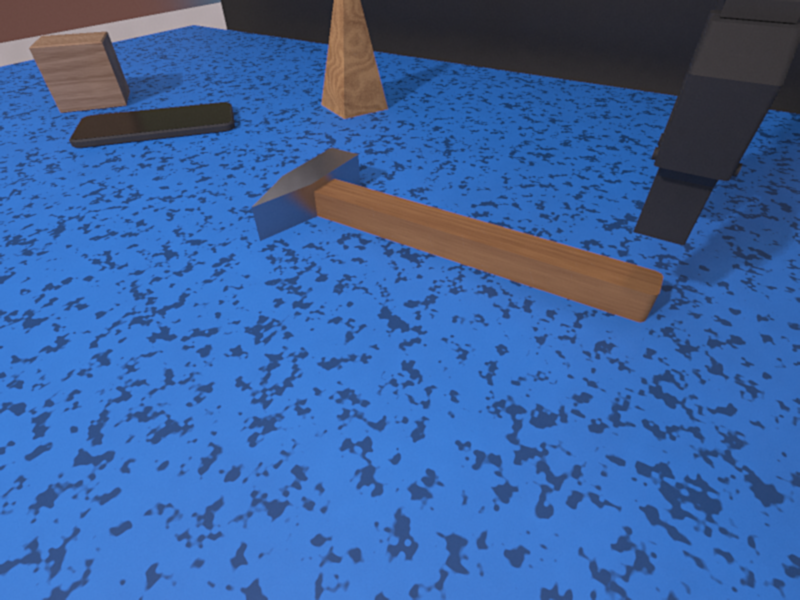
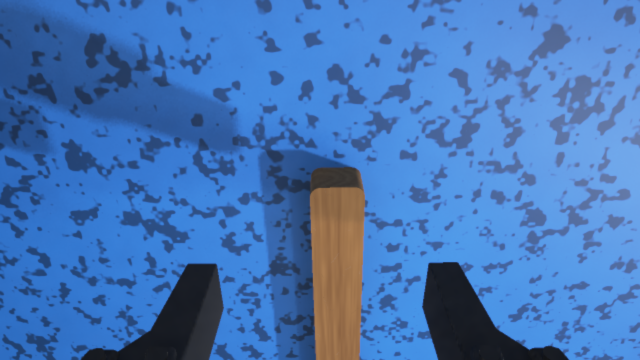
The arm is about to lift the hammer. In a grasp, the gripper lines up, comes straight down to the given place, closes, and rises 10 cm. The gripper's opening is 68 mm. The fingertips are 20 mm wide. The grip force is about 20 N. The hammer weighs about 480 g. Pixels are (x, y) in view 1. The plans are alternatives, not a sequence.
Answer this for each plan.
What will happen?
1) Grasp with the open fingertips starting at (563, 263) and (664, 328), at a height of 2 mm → A finger hits the hammer on the way in.
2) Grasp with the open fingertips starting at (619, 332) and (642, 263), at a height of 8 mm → It swings in the fingers, since they grip too far from its center of mass.
